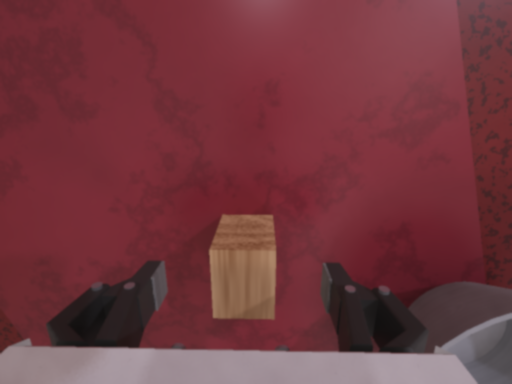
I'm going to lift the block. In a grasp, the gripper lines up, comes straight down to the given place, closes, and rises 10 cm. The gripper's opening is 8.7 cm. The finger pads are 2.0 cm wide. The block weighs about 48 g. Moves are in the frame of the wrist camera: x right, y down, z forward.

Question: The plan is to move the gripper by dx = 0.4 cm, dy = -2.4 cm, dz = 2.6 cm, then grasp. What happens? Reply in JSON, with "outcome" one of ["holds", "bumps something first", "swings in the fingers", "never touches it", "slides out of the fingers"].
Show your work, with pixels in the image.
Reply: Open fingertips: [184, 228] and [317, 229]
Their height above the table: 1.7 cm
Way in: clear.
The fingers overlap it by 3.3 cm from their tips.
Width at the pads: 3.5 cm
Once gripped, the pads press on it head-on.
Weight: about 48 g
Center of mass: [245, 261], 1.9 cm horizontally from the middle of where it's gripped
The pads can hold that.
Answer: {"outcome": "holds"}

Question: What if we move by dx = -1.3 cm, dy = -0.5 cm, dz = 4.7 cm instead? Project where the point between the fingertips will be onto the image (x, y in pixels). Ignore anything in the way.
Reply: [229, 250]

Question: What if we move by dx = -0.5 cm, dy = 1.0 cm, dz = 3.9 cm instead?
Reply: [238, 273]

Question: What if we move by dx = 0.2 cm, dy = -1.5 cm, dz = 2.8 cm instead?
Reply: [249, 241]

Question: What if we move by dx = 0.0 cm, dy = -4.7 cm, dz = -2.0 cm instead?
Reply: [241, 192]

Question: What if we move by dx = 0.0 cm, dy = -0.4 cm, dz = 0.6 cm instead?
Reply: [243, 267]

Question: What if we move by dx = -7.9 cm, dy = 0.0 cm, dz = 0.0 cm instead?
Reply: [102, 277]
